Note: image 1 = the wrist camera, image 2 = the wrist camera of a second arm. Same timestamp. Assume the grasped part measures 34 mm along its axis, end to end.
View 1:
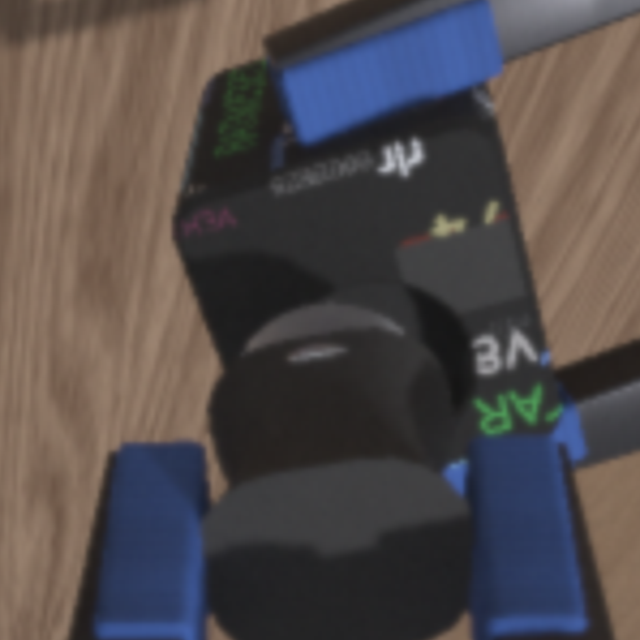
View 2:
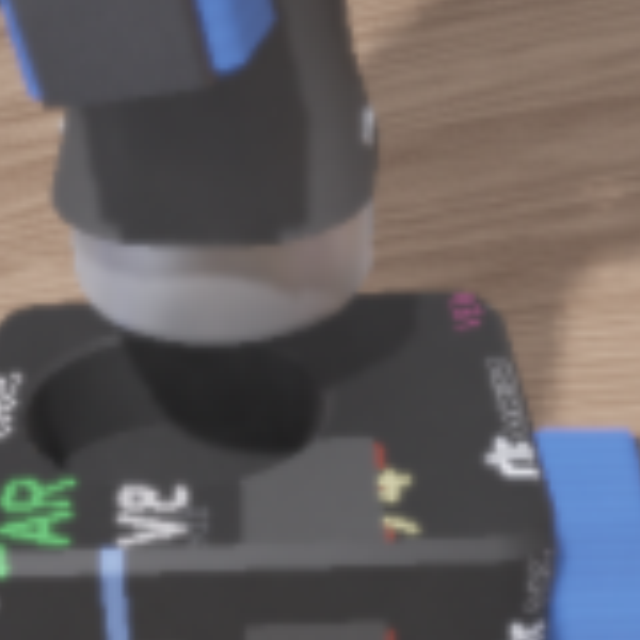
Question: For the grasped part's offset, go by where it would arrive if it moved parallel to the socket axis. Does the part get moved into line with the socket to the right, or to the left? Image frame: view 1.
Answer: right
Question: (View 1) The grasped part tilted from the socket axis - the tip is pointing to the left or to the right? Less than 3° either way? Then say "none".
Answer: none
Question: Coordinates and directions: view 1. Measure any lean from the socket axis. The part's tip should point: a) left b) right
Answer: b
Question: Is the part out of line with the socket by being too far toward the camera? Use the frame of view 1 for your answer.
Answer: Yes
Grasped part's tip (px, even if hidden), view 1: (330, 388)
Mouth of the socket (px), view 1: (377, 373)
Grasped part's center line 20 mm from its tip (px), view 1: (334, 484)
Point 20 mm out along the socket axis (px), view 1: (381, 463)
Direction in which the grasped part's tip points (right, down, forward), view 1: [-0.01, -0.62, 0.78]
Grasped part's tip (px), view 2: (224, 272)
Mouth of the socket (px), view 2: (174, 401)
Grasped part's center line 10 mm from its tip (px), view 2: (217, 144)
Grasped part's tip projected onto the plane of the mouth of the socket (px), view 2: (227, 369)
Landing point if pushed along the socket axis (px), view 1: (330, 354)
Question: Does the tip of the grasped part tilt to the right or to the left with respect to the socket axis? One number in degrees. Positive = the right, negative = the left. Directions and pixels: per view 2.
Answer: 0.8
